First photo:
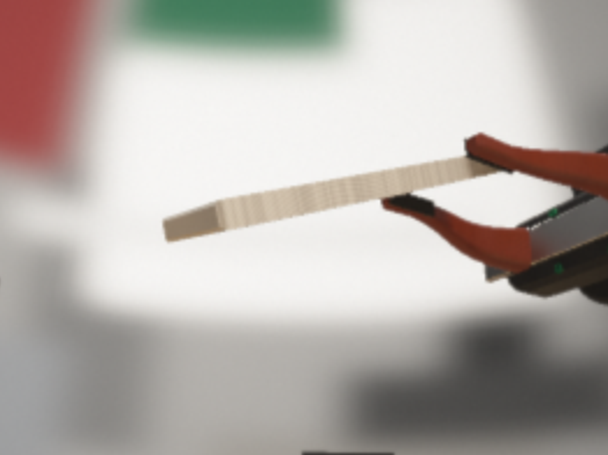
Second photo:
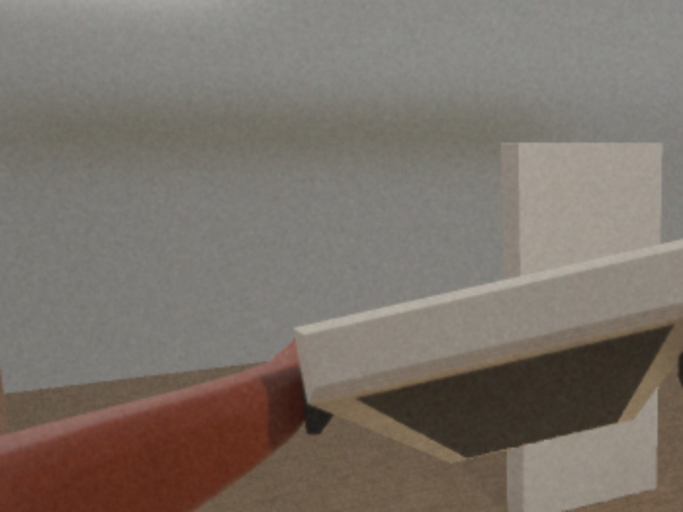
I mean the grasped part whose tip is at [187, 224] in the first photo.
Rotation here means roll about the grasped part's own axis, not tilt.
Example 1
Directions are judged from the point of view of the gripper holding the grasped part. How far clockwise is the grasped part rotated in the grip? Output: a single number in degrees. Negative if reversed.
-13
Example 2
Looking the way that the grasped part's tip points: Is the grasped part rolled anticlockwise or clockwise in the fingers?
Anticlockwise
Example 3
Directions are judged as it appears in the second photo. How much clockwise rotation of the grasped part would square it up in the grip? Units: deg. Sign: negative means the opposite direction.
13
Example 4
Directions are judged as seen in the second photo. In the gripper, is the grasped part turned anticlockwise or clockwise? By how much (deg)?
Anticlockwise, 13°
